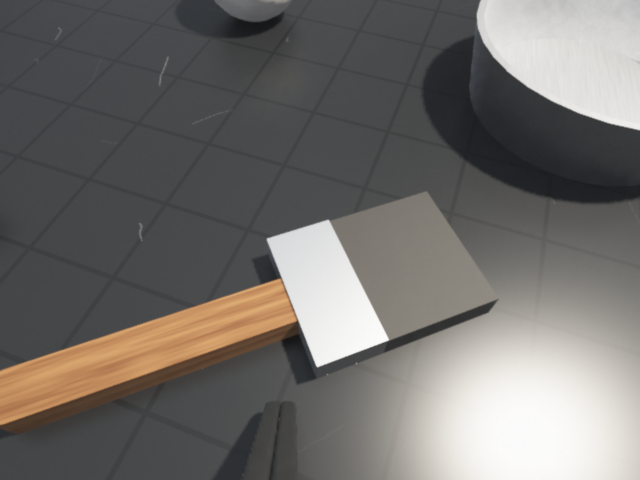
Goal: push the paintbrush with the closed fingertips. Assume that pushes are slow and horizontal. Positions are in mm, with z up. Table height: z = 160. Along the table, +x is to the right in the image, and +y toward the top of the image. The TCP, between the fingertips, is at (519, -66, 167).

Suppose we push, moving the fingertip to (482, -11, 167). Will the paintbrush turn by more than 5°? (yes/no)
yes

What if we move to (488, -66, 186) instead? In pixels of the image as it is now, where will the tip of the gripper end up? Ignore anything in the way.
(172, 391)
